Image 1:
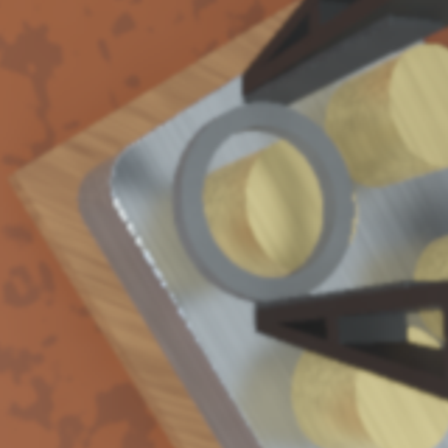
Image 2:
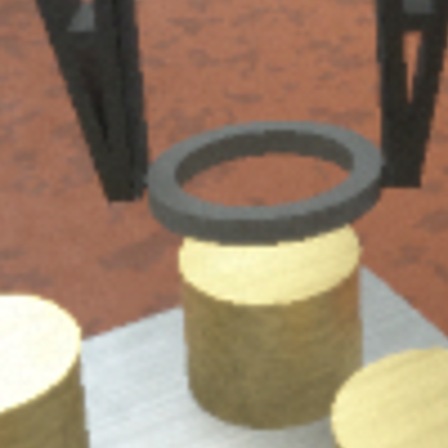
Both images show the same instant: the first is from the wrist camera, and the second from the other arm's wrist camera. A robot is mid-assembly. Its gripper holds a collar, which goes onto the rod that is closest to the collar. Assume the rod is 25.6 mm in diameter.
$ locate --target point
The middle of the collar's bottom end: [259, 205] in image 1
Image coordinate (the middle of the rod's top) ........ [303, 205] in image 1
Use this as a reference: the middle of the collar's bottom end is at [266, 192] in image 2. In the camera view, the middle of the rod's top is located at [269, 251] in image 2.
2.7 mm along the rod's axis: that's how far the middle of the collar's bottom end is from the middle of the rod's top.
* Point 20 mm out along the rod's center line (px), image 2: [263, 124]
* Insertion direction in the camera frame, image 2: [0.02, 0.95, 0.32]
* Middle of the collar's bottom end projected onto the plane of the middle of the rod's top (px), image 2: [267, 208]
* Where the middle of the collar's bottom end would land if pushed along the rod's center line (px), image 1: [250, 208]
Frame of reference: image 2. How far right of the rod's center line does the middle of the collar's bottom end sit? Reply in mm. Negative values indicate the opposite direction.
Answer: -0.1
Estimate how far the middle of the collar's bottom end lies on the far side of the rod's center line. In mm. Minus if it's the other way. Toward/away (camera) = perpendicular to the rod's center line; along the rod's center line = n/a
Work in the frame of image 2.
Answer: 11.9
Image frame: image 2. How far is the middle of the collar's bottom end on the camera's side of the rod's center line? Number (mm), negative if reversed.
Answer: -11.9
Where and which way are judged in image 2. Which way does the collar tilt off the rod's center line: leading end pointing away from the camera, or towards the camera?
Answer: Towards
